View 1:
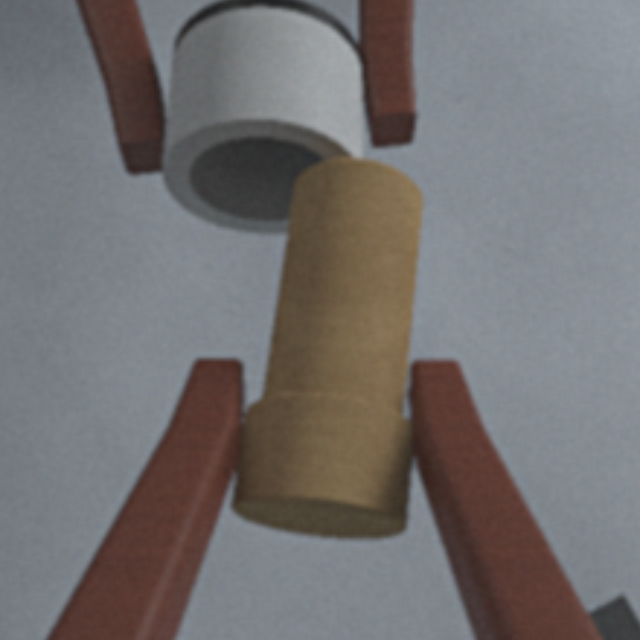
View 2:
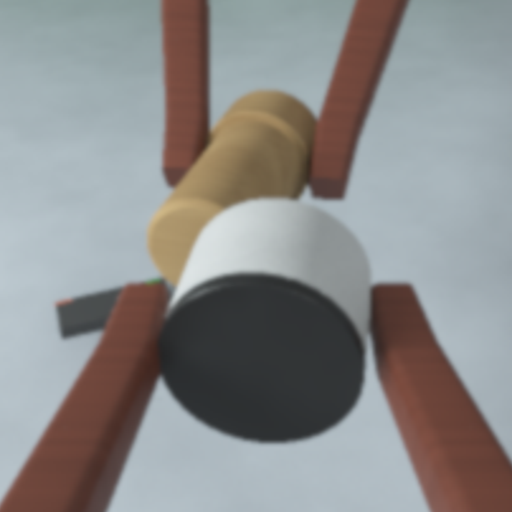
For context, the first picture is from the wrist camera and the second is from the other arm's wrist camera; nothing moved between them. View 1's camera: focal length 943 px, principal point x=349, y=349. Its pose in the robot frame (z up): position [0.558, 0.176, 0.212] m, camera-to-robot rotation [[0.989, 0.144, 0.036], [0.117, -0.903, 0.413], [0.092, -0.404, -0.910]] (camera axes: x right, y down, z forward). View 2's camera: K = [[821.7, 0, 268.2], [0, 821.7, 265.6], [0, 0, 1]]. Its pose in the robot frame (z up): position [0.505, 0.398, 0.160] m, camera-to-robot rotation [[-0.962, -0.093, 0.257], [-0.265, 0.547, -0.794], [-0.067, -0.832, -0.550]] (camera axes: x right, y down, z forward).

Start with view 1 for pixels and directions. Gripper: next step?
Tilt the grasped cylinder's tail end 7° to the right and 3° toward the viewer, pivoting on its leading end. Shift the grasped cylinder 17.1 mm to the left and 2.6 mm away from the viewer. Then push it straight in.
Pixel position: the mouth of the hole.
x=263, y=181
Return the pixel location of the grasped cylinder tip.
x=359, y=190
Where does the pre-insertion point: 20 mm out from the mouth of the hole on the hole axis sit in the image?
x=259, y=280
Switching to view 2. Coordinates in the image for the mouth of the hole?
x=280, y=277
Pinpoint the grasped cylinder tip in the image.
x=197, y=252
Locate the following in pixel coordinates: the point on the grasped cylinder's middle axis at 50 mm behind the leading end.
x=263, y=153
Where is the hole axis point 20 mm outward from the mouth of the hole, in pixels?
x=292, y=224
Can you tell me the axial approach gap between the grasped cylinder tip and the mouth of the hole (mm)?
3.0 mm
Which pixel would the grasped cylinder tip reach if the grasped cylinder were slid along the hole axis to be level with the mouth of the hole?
x=194, y=261
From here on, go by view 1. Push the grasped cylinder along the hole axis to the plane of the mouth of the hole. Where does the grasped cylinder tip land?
x=359, y=175
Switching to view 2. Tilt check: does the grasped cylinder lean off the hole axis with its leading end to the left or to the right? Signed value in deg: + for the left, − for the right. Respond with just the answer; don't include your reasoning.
7
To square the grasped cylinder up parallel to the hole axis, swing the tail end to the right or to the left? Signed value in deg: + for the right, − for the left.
-7
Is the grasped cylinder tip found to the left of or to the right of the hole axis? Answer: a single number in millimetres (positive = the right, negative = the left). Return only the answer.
-17.1
